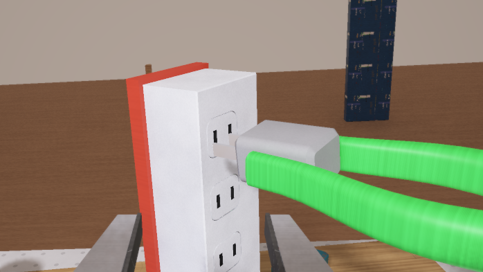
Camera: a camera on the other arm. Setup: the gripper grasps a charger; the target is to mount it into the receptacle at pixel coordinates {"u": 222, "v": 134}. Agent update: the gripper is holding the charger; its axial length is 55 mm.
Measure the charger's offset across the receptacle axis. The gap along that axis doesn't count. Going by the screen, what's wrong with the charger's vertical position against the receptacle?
It's low
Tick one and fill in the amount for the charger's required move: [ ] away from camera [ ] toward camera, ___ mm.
Away from camera, 14.5 mm
